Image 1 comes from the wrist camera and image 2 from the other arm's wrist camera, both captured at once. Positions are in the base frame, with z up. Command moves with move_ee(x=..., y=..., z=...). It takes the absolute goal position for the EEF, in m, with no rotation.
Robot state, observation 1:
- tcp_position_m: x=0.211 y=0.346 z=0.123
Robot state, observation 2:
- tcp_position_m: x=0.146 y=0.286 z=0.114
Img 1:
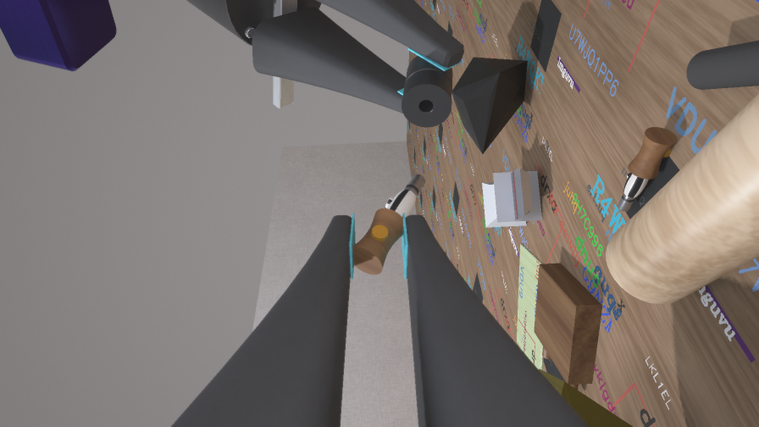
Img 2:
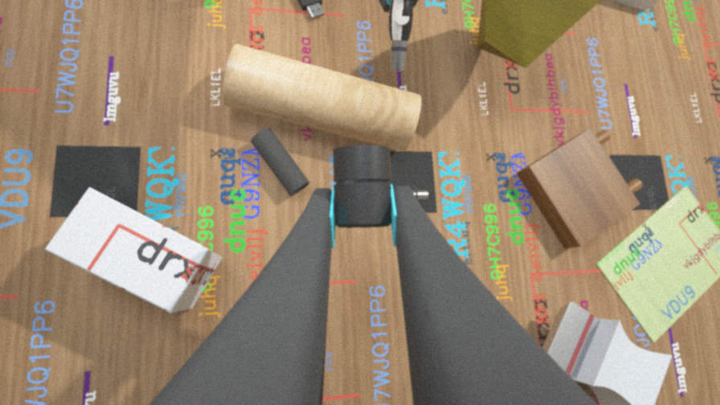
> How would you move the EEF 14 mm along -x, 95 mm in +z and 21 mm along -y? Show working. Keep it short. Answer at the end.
Now at x=0.146 y=0.286 z=0.114
Move by x=-0.014 y=-0.021 z=0.095
x: 0.146 - 0.014 = 0.132
y: 0.286 - 0.021 = 0.265
z: 0.114 + 0.095 = 0.209
So: move_ee(x=0.132, y=0.265, z=0.209)
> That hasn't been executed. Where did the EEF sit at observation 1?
x=0.211 y=0.346 z=0.123
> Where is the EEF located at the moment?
x=0.146 y=0.286 z=0.114
